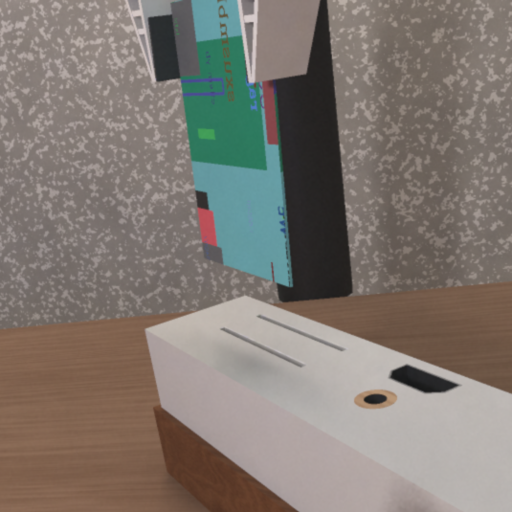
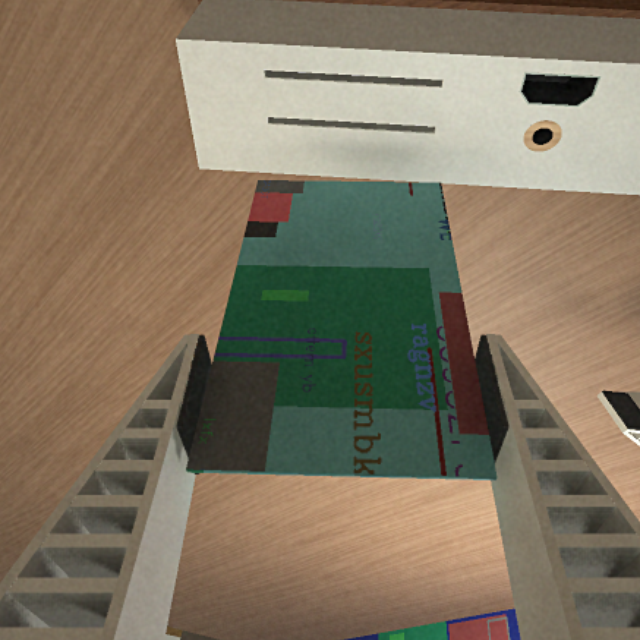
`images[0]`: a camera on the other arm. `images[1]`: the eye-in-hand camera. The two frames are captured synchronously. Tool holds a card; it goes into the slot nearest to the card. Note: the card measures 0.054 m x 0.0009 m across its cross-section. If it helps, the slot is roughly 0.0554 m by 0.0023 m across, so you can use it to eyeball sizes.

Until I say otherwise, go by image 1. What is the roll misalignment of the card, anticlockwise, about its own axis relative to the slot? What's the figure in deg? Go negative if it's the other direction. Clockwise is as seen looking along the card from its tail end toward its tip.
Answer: 2
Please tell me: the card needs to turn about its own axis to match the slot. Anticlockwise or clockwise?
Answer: Clockwise
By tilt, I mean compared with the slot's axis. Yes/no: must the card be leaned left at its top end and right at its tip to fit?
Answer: yes
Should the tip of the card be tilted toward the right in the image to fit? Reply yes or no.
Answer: yes
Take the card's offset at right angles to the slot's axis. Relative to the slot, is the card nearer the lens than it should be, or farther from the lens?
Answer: Nearer
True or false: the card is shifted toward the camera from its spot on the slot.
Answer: True
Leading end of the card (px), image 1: (244, 271)
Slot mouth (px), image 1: (259, 345)
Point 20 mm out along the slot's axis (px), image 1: (251, 292)
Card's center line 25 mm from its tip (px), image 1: (236, 198)
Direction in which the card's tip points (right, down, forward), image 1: [0.13, 0.91, 0.40]
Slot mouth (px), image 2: (350, 125)
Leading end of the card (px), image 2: (349, 182)
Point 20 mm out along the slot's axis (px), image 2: (347, 160)
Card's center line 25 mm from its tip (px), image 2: (347, 239)
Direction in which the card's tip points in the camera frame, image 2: [0.03, -0.64, 0.76]
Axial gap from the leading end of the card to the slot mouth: 28.2 mm
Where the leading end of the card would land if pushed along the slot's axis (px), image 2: (353, 130)
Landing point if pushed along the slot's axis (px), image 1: (256, 347)
